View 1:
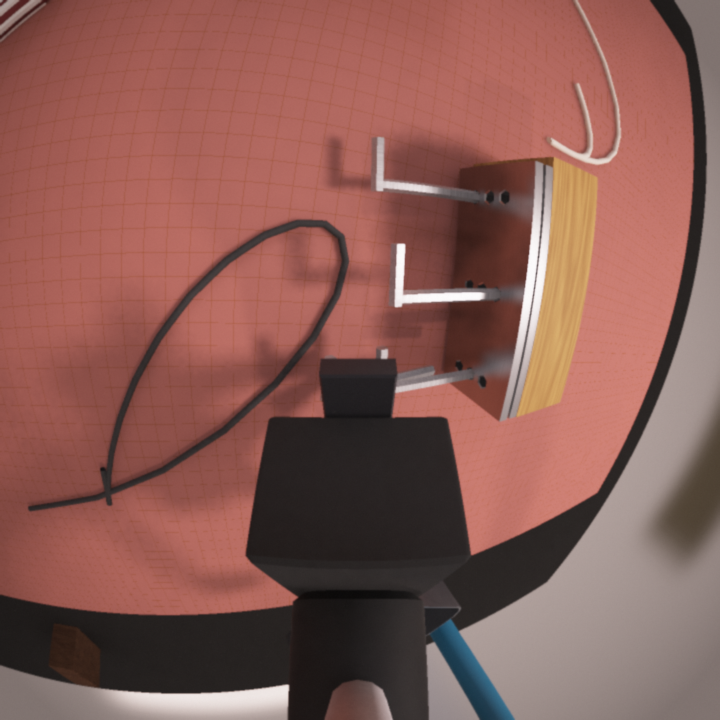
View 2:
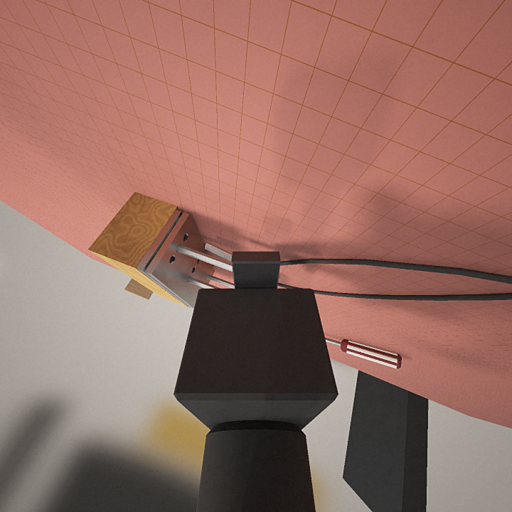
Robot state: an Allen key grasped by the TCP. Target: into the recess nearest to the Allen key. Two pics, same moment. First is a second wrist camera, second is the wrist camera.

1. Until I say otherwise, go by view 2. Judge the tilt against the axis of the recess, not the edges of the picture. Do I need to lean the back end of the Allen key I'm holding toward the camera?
No.
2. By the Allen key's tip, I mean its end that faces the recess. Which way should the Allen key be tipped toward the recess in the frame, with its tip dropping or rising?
dropping
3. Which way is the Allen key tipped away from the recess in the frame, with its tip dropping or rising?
rising
